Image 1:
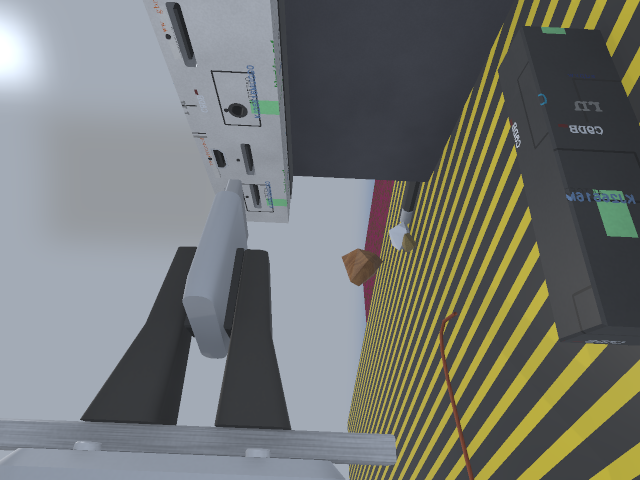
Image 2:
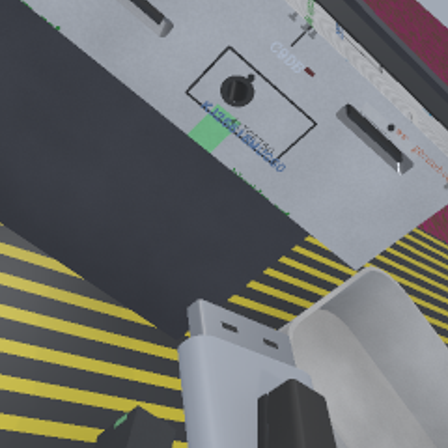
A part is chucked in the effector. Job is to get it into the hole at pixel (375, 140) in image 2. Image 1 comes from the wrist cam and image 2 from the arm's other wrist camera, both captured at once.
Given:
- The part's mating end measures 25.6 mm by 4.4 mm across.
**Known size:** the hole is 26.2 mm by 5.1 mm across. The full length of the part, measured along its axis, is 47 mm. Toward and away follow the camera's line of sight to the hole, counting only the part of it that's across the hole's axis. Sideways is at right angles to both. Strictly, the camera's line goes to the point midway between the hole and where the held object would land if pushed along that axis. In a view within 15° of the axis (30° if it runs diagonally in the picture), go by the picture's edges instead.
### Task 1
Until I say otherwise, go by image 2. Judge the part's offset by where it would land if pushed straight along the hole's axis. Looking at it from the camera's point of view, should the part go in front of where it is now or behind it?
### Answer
front
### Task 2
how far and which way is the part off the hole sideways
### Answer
30.8 mm left
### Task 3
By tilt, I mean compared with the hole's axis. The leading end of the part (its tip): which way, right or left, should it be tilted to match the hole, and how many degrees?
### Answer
Right, 12°
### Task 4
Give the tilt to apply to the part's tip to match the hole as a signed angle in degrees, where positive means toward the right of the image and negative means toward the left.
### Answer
+12°
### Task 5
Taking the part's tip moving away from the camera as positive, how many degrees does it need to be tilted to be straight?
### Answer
12°
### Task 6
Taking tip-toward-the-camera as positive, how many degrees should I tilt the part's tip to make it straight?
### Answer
-12 degrees
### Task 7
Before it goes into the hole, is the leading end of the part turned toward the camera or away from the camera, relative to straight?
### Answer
toward
